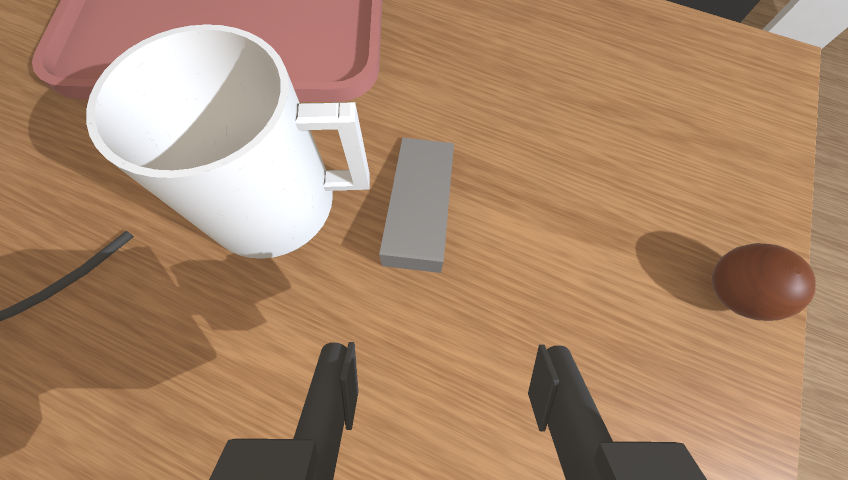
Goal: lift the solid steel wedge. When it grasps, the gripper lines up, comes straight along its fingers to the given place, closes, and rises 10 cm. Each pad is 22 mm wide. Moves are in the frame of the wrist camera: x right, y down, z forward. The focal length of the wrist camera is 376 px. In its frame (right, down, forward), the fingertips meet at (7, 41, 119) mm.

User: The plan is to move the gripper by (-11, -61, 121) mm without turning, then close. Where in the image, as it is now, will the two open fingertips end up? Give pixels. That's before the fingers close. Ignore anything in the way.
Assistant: (373, 207) and (461, 208)

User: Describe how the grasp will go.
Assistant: It's held firmly, and lifts cleanly.
